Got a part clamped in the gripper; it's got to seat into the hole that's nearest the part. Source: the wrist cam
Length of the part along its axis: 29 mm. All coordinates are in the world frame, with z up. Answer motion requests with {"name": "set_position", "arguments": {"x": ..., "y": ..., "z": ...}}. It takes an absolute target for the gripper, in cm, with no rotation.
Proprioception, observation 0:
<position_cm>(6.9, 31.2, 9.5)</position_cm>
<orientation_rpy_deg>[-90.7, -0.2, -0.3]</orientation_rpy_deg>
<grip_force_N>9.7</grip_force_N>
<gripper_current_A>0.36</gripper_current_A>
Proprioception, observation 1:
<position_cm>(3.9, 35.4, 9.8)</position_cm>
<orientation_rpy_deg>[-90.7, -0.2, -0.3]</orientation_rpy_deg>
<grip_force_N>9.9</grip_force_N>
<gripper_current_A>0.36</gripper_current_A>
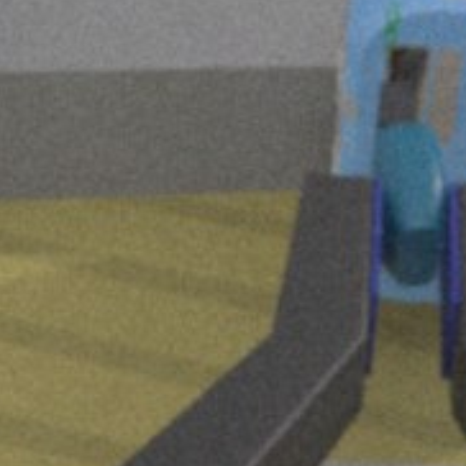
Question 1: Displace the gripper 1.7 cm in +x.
{"name": "set_position", "arguments": {"x": 5.6, "y": 35.4, "z": 9.8}}
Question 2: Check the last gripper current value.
0.36 A
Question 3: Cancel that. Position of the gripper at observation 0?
(6.9, 31.2, 9.5)
